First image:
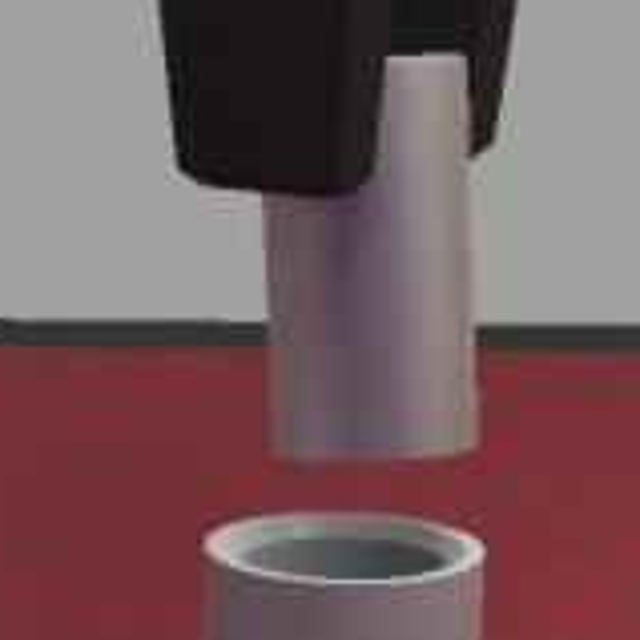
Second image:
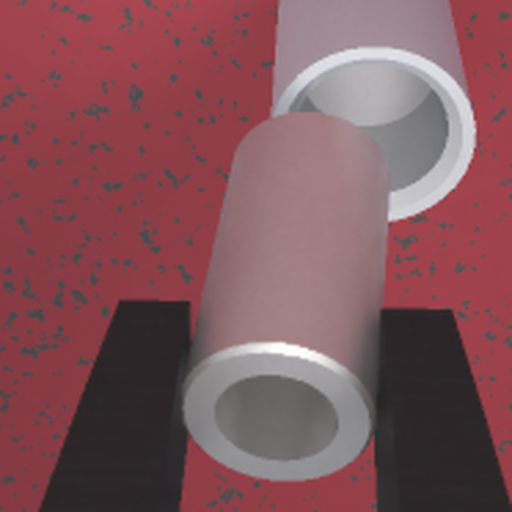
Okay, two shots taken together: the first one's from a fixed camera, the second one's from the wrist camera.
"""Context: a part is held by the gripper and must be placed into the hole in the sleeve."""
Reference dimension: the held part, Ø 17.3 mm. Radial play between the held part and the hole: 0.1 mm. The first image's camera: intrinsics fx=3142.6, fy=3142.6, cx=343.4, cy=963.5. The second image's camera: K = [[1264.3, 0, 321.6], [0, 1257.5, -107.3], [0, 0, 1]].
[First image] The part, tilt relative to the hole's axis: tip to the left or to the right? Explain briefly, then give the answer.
Tip at (375, 450)
20 mm back along its center line: (366, 207)
If it were straight, that would be at (383, 210)
The difference has a component of 16.6 px to the left
At about 12.12 px/mm, that's 16.6 / 12.12 = 1.4 mm
Its back end leans asin(1.4 / 20) = 4° that way, so its tip points to the right
Answer: right
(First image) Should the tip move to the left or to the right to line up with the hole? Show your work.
Tip at (375, 450), hole at (344, 546)
Gap along the axis ≈ 6.7 mm
Pushed straight in, it lands at (373, 528)
Its miss has a component of 27.7 px to the right
Scale that way ≈ 11.85 px/mm
Offset = 27.7 / 11.85 = 2.3 mm
Answer: left
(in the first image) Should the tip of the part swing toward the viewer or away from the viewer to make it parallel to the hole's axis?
away
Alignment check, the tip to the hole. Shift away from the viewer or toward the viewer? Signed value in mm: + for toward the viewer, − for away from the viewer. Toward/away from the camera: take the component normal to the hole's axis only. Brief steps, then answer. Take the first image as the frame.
The first image: tip at (375, 450), hole at (344, 546)
The second image: tip at (311, 175), hole at (372, 137)
Let g be the gap along the axis, d the offset away from the first image's camera, and s the offset to the right in the first image
s ≈ 2.3 mm
In the first image it looks 8.2 mm out along the axis: 0.97 g + 0.25 d = 8.2
In the second image it looks -6.9 mm across the axis (right is positive): -0.94 d - 0.33 s = -6.9
Solving: g = 6.8 mm, d = 6.5 mm
Answer: +6.5
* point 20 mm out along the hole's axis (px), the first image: (351, 306)
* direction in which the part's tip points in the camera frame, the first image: [0.04, 0.97, 0.26]
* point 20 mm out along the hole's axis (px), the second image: (380, 248)
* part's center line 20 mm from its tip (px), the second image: (291, 315)
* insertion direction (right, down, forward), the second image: [0.00, -0.37, 0.93]
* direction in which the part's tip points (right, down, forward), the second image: [0.09, -0.47, 0.88]
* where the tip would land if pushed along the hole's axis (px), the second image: (311, 141)
